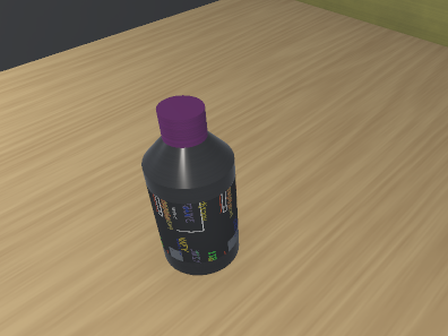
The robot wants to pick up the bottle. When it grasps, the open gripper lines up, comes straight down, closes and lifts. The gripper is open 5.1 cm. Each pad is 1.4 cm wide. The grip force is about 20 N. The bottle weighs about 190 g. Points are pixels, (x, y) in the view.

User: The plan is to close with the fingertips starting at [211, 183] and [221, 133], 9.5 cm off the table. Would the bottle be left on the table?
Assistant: Yes
